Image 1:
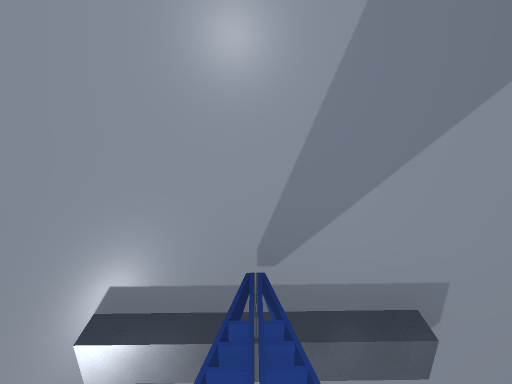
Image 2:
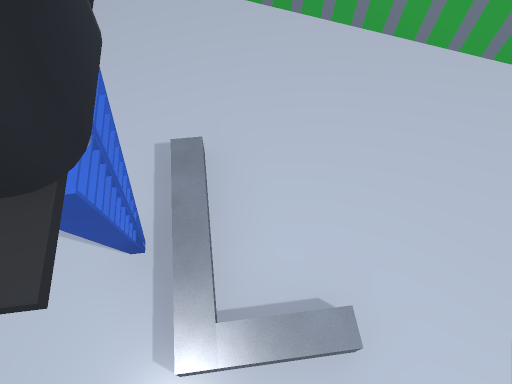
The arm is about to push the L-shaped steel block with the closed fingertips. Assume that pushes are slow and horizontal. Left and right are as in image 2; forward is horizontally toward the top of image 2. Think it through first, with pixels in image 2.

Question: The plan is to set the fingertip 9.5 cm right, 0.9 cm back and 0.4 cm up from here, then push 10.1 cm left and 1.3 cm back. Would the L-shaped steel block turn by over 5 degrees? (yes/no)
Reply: Center of mass: (221, 270)
Path: (297, 260) to (119, 281)
The line of the push goes through the center of mass.
That leaves almost no lever to turn it.
Answer: no
